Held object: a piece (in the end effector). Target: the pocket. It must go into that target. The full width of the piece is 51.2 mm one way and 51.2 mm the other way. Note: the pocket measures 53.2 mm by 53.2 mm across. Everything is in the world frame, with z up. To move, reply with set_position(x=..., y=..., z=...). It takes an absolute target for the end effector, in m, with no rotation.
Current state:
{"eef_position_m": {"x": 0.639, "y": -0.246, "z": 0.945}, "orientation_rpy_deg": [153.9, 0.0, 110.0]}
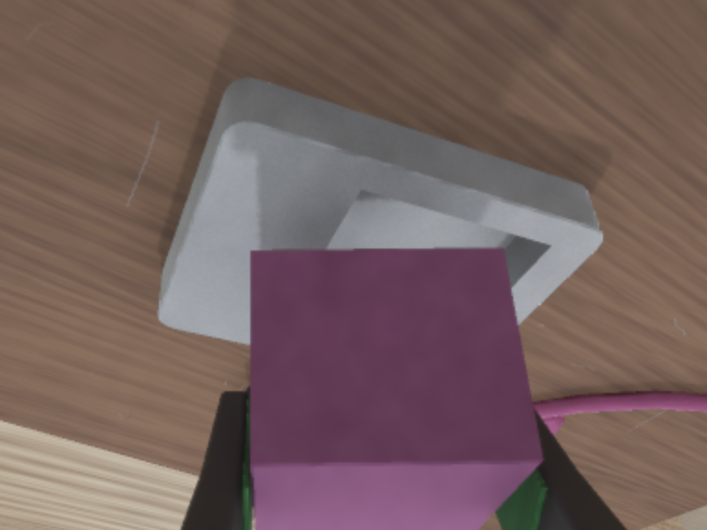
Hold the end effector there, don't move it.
set_position(x=0.639, y=-0.246, z=0.945)
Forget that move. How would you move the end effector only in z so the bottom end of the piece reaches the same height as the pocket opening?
set_position(x=0.639, y=-0.246, z=0.922)
